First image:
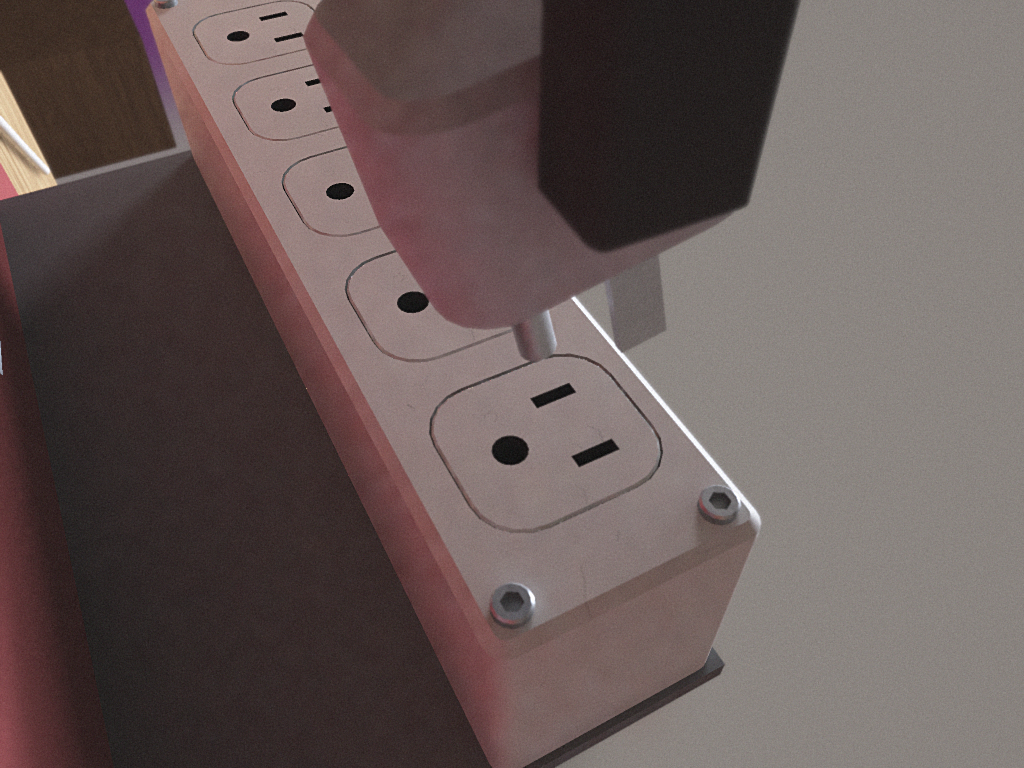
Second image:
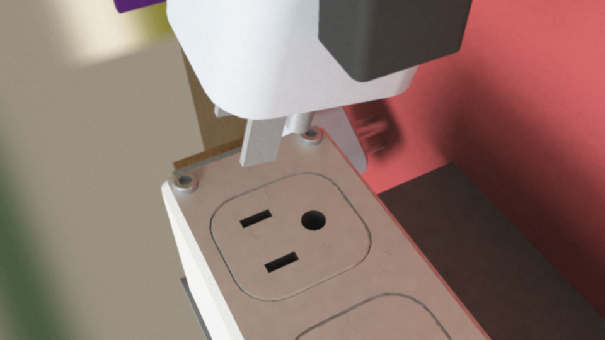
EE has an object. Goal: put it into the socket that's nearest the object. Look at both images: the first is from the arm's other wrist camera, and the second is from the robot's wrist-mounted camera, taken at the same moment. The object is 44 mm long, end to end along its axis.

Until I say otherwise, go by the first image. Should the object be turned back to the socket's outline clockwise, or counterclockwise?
counterclockwise
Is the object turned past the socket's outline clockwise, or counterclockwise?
clockwise
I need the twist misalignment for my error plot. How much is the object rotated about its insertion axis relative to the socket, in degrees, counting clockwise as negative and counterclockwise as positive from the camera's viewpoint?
-2°
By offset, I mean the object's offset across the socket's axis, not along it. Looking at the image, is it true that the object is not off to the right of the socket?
No
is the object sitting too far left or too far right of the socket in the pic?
too far right
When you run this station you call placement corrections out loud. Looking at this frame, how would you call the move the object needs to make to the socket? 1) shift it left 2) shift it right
1
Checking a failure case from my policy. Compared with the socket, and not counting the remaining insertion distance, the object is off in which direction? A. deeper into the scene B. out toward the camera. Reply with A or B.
B
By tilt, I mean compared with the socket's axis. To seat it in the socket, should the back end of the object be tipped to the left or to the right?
right
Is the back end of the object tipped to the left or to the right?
left
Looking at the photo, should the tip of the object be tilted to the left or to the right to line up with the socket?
To the left.
